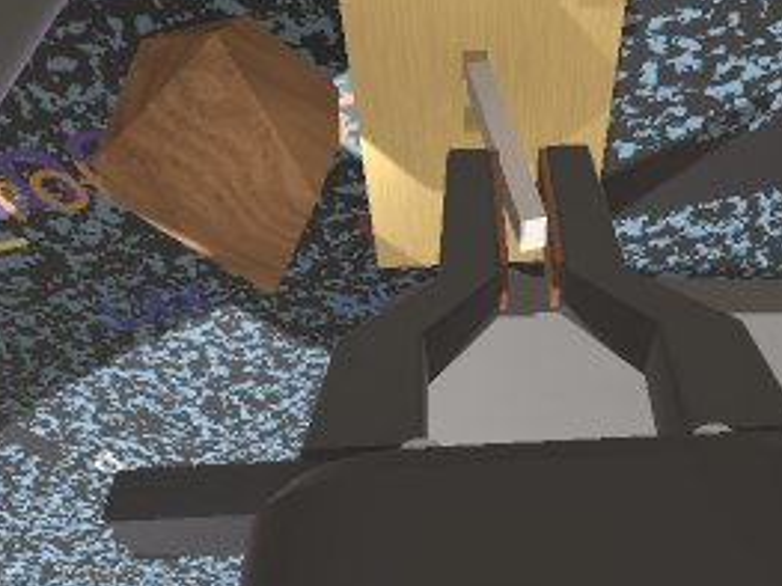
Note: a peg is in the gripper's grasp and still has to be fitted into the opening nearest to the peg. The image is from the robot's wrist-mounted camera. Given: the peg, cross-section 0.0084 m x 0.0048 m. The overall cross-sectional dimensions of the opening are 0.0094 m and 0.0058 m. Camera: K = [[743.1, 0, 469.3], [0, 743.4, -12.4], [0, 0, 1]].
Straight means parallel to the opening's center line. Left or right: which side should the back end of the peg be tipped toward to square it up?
Left
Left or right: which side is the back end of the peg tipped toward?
Right
